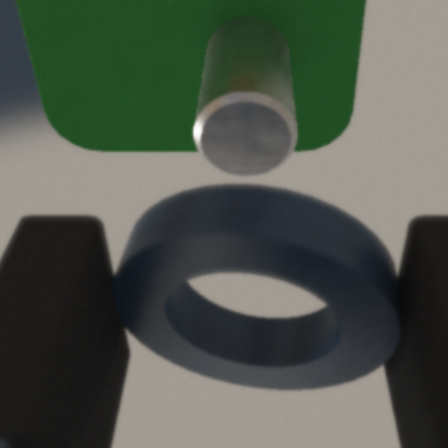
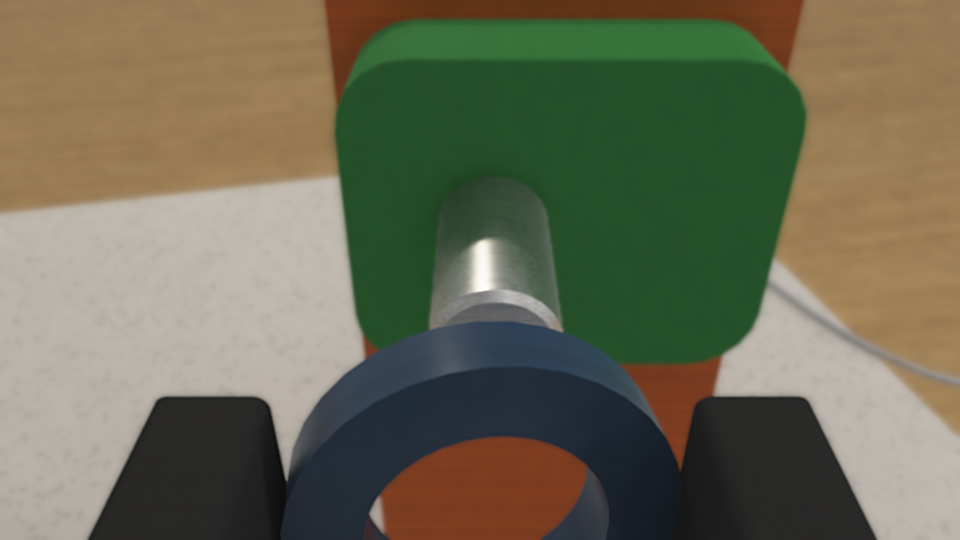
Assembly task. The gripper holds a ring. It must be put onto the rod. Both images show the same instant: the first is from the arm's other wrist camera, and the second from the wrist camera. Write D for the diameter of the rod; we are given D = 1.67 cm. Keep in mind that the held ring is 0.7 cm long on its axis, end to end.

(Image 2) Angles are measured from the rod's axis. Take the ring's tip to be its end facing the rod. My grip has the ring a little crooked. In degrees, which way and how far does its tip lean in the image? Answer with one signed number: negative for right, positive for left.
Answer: 8°

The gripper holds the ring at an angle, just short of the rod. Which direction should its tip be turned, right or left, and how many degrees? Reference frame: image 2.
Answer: Right, 8 degrees

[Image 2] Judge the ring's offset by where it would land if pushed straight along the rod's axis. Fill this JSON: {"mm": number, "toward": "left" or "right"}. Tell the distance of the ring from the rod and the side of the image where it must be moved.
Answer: {"mm": 2.1, "toward": "right"}

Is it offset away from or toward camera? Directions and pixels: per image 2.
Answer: Toward

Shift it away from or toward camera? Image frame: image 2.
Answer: Away

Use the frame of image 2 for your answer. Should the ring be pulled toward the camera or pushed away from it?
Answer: pushed

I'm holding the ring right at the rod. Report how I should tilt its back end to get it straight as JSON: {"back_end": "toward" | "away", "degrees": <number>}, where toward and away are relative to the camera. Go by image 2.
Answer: {"back_end": "away", "degrees": 7}

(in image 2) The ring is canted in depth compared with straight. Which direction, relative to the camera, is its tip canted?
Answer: Away from the camera
